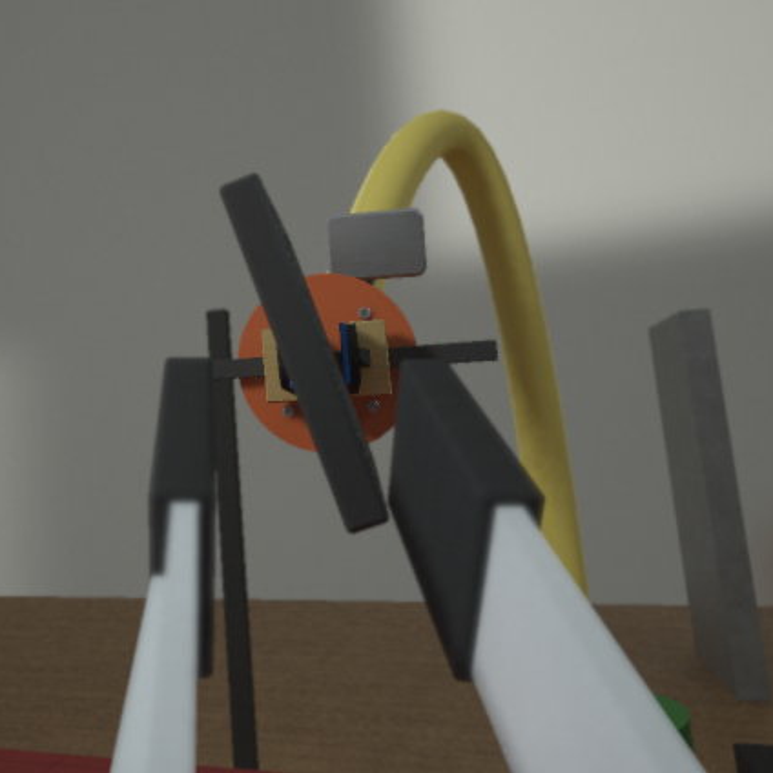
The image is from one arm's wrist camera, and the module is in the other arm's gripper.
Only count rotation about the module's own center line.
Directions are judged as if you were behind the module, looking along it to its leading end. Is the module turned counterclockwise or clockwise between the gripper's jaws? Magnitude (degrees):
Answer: Clockwise, 16 degrees
